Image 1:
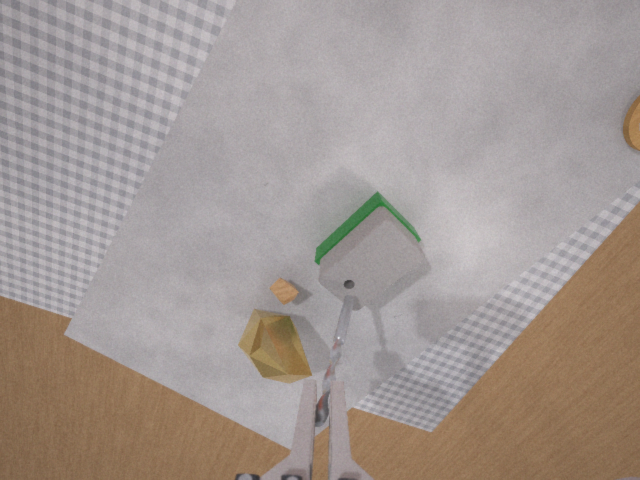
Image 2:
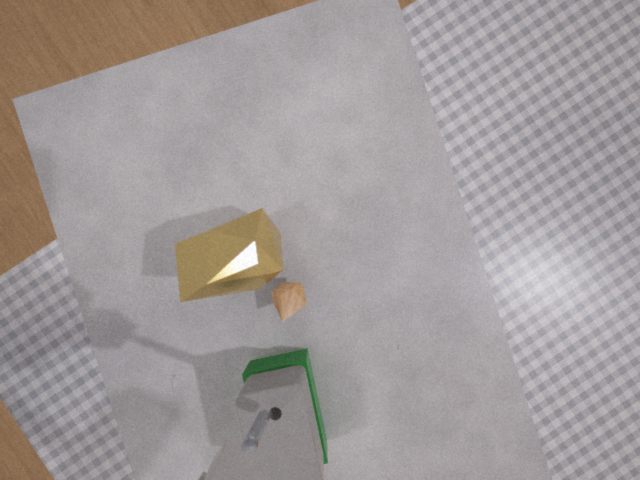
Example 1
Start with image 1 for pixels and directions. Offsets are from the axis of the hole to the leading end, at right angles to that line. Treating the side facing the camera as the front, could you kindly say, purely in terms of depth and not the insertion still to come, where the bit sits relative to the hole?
Behind it
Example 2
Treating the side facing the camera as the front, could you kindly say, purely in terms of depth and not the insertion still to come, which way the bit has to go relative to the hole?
Toward the front
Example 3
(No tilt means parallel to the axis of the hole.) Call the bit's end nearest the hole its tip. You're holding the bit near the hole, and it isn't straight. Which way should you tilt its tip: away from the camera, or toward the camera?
away
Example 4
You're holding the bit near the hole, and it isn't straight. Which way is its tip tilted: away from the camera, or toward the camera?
toward
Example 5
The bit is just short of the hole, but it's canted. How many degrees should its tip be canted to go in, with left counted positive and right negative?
+12°
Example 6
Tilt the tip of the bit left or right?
Left
